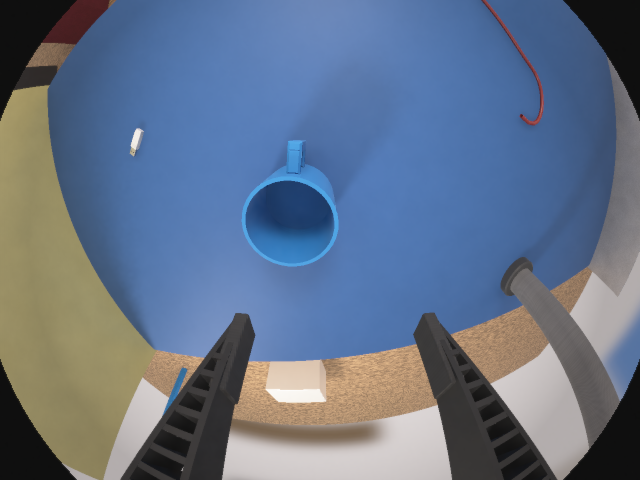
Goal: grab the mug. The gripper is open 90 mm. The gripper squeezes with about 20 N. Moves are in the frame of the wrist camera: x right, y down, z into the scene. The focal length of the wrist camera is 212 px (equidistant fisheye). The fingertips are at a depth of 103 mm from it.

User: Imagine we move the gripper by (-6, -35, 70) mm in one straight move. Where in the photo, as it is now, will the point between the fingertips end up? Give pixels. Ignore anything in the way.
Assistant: (323, 253)

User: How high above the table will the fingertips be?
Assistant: 98 mm

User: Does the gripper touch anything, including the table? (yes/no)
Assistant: no
